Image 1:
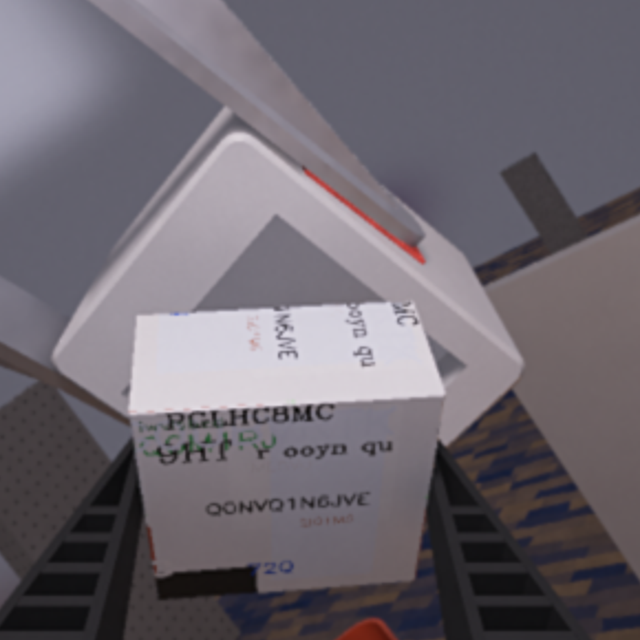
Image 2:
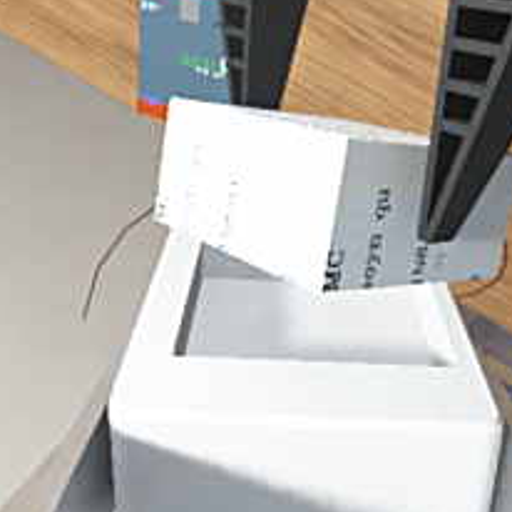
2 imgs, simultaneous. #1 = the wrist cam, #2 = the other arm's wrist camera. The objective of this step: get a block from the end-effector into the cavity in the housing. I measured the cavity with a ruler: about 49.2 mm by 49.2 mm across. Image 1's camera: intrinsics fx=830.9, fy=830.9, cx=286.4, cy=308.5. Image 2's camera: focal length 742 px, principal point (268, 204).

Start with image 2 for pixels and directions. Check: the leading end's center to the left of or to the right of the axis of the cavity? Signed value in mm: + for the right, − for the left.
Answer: 2
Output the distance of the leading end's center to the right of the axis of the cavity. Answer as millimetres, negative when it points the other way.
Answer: 2
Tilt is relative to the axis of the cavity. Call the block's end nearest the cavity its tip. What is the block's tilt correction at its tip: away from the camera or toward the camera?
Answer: The tip needs 13° away from the camera.
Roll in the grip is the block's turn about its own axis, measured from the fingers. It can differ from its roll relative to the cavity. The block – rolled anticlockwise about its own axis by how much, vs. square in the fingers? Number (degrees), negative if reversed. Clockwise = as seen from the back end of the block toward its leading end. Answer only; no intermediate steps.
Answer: 0
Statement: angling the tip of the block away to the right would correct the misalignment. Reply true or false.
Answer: true
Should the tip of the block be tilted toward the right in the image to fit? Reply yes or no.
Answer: yes
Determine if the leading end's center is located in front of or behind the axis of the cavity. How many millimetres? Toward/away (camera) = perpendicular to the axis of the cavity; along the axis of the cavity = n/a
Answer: In front, 2 mm
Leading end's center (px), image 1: (277, 407)
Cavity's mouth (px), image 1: (292, 380)
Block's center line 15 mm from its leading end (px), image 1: (284, 468)
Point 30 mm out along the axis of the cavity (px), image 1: (293, 466)
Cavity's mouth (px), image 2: (311, 291)
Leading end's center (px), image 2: (323, 248)
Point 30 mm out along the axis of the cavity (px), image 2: (319, 149)
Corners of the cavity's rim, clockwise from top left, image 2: (202, 236), (414, 244), (459, 367), (170, 356)
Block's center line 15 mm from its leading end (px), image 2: (336, 171)
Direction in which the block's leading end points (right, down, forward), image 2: [-0.15, 0.97, 0.16]
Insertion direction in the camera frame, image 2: [-0.03, 0.93, 0.38]
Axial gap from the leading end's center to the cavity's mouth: 11 mm
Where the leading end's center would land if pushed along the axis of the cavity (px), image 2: (320, 298)
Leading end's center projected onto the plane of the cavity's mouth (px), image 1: (277, 379)
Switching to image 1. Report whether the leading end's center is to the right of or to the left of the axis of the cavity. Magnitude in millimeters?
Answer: Left, 3 mm
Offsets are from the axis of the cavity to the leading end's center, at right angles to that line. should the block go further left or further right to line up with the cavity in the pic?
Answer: further right
